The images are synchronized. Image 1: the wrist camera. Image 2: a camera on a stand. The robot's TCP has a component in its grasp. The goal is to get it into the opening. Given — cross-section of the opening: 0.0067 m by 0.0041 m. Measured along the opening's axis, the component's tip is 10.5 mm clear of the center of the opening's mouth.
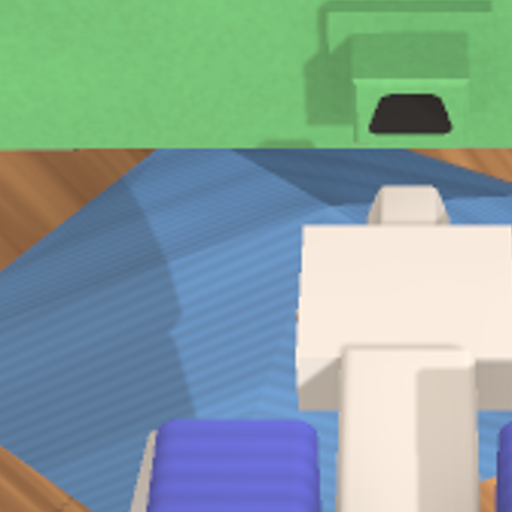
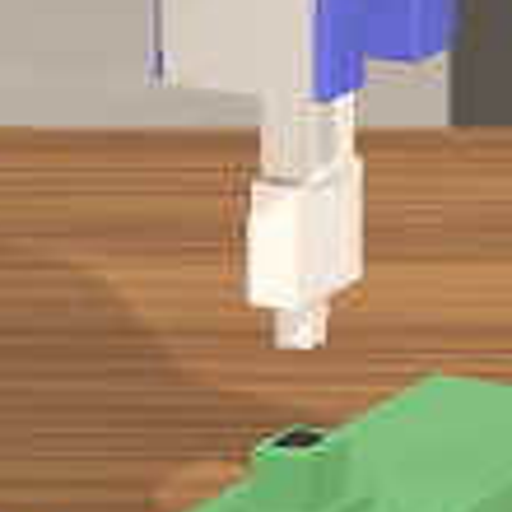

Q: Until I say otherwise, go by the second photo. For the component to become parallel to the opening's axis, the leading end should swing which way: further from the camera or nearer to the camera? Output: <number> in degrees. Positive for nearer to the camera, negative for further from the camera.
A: 0
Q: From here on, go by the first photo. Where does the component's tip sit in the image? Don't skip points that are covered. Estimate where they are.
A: (408, 202)
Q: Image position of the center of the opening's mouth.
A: (410, 114)
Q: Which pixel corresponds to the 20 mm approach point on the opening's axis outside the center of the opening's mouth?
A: (412, 291)
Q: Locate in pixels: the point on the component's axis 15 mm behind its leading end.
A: (408, 347)
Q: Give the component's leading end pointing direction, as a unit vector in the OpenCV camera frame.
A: [0.00, -0.66, 0.76]
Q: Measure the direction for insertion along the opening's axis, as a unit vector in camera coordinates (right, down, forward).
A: [-0.01, -0.66, 0.76]
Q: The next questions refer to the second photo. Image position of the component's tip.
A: (303, 341)
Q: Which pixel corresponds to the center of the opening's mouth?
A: (300, 439)
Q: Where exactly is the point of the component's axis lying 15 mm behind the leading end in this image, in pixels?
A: (306, 201)
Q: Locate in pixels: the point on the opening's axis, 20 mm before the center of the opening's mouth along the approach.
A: (303, 253)
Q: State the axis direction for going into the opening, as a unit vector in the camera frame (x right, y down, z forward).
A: [0.00, 0.98, 0.18]
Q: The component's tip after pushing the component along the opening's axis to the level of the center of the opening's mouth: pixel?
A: (301, 438)
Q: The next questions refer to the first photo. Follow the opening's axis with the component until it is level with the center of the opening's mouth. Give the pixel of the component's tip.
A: (407, 114)
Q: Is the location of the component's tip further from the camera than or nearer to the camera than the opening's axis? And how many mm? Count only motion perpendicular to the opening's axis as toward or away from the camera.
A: 0.0 mm
